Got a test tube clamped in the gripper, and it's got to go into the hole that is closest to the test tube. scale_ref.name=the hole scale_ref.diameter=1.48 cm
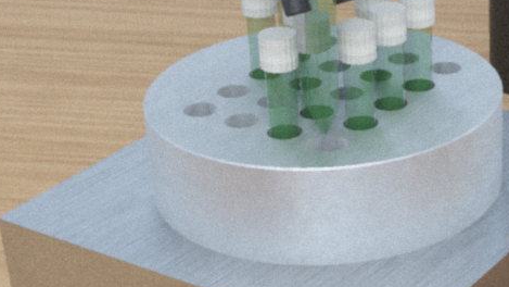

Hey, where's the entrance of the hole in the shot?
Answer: [329, 143]

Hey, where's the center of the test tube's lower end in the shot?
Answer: [324, 132]

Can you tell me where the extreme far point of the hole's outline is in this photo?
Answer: [328, 135]

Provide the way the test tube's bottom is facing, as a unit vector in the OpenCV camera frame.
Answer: [0.00, 0.89, 0.46]

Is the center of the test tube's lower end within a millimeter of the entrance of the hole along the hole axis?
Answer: no

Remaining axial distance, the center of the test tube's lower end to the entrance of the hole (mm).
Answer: 4 mm

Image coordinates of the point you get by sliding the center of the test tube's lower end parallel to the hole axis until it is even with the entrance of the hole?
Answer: [324, 140]

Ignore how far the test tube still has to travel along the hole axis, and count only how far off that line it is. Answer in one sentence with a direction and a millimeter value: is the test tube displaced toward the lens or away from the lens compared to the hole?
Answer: It is displaced 3 mm away from the lens.

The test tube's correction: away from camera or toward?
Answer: Toward the camera.

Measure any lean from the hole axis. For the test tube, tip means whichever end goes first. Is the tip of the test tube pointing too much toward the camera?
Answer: Yes

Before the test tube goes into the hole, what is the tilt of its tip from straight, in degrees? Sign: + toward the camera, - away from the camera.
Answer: +2°

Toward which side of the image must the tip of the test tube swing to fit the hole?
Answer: Right

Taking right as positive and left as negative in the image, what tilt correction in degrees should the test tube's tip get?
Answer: 2°

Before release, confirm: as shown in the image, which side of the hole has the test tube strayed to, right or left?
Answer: Left

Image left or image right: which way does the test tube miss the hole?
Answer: Image left
